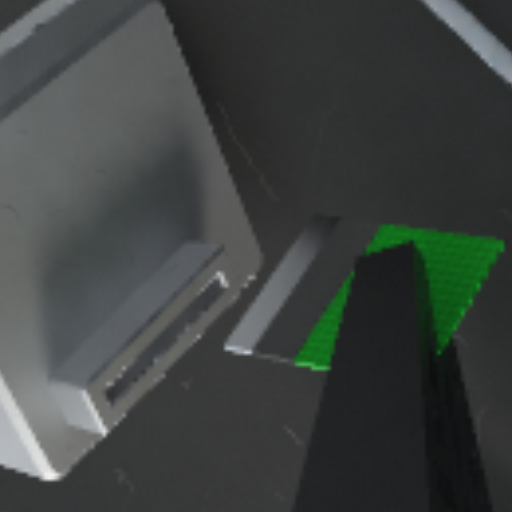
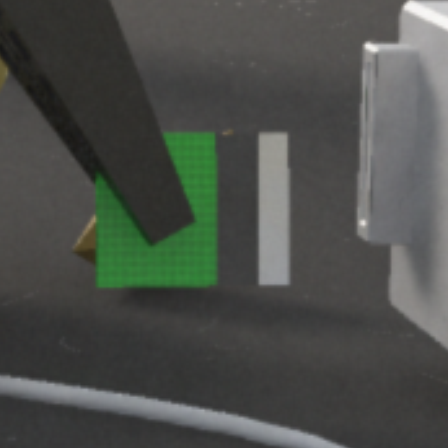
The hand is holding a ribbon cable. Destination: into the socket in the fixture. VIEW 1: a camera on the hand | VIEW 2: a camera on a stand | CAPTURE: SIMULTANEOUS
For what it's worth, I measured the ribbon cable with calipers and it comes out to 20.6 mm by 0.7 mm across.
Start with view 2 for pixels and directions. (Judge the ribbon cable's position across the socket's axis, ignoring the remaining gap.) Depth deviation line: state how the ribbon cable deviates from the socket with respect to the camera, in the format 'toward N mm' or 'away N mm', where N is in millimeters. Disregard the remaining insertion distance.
toward 2.8 mm
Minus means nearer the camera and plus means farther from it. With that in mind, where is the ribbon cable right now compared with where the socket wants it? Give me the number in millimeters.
-2.8 mm
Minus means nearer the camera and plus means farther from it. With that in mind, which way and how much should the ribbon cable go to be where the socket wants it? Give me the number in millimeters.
+2.8 mm
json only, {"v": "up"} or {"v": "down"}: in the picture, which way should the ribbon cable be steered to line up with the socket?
{"v": "up"}
